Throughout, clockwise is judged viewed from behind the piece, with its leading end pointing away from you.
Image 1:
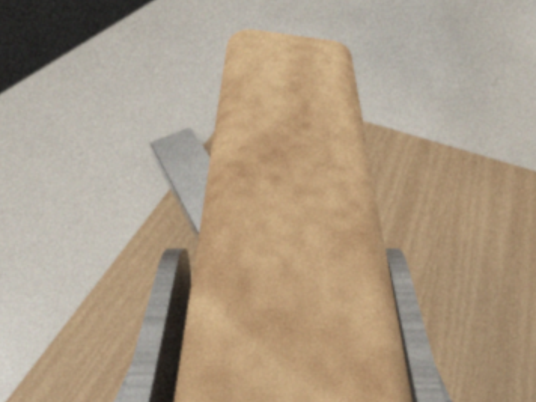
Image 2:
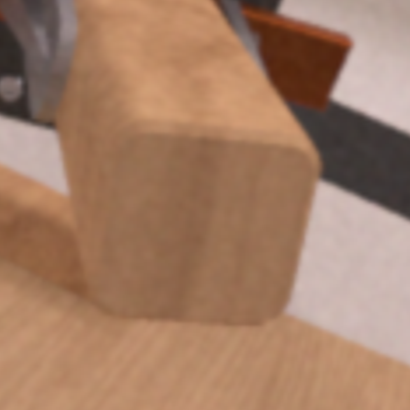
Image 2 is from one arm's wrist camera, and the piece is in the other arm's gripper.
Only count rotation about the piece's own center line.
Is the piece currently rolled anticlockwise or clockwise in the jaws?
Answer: Clockwise
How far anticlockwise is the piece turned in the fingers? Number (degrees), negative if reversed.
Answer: -10
